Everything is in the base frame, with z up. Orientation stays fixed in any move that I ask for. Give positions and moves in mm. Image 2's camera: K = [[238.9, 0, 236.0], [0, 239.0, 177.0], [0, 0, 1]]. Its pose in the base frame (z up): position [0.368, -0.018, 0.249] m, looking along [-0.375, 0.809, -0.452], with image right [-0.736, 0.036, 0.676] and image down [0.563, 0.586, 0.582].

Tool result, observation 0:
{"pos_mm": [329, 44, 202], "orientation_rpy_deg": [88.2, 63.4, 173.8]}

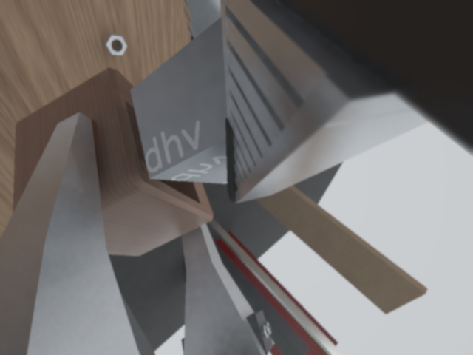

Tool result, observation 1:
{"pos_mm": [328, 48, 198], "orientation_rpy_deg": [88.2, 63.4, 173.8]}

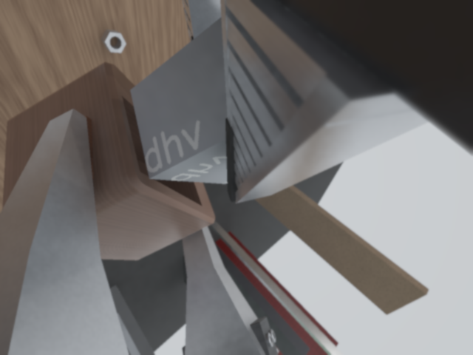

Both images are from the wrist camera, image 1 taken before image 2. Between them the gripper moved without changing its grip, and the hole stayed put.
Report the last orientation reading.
[88.2, 63.4, 173.8]
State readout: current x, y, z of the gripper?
[328, 48, 198]
